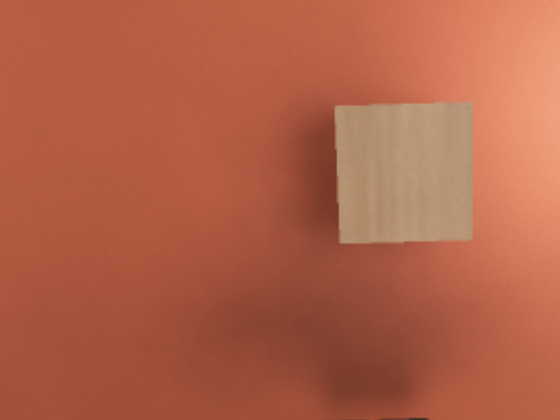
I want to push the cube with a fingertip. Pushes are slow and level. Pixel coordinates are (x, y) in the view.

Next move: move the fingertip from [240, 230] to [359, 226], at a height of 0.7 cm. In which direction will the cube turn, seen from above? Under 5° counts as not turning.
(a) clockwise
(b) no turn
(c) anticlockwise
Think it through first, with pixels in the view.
In the view, it goes mostly right.
The center of mass is at [401, 171].
The push's line passes below the center of mass.
Pushing right, below the center of mass, turns it counterclockwise.
Answer: c
